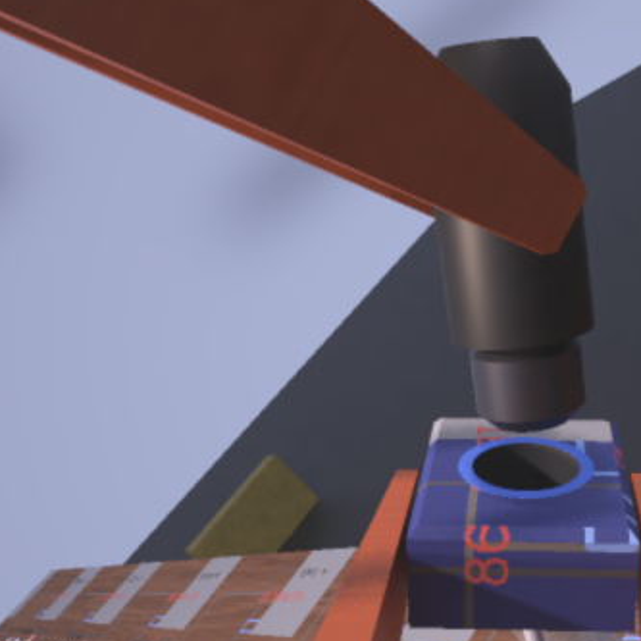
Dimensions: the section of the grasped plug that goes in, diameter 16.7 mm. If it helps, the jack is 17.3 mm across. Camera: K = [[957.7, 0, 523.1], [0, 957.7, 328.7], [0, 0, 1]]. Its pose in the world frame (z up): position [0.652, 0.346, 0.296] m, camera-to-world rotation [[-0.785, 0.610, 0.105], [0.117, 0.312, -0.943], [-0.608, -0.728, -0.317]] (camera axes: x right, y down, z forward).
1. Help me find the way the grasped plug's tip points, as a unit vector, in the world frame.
[0.53, 0.11, -0.84]
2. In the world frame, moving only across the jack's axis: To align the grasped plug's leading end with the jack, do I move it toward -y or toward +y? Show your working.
Move to the right ≈ -1.0 mm, along [-0.77, 0.13, -0.62]
Move away from the viewer ≈ 2.5 mm, along [-0.10, -0.99, -0.08]
y: -1.0 × 0.13 + 2.5 × -0.99 = -2.6 mm
Answer: -y
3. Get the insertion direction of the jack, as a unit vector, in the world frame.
[0.62, 0.00, -0.78]
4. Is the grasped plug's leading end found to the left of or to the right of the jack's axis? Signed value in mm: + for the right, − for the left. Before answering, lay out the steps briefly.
Tip at (533, 419), jack at (526, 465)
Gap along the axis ≈ 9.1 mm
Pushed straight in, it lands at (532, 473)
Its miss has a component of 6.1 px to the right
Scale that way ≈ 6.35 px/mm
Offset = 6.1 / 6.35 = 1.0 mm
Answer: +1.0
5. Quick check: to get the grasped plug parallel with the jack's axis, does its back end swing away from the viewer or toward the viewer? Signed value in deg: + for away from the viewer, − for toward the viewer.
-5
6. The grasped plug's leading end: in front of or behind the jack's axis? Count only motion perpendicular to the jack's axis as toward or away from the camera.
In front
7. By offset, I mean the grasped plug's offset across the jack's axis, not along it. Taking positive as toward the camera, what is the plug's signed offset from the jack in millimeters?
+2.5 mm
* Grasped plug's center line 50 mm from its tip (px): (494, 85)
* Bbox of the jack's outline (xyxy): [471, 442, 580, 491]
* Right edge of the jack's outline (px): (580, 467)
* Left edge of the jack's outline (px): (471, 464)
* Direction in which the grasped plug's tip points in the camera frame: [0.11, 0.97, 0.22]
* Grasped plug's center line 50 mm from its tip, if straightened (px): (540, 84)
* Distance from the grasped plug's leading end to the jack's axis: 2.7 mm
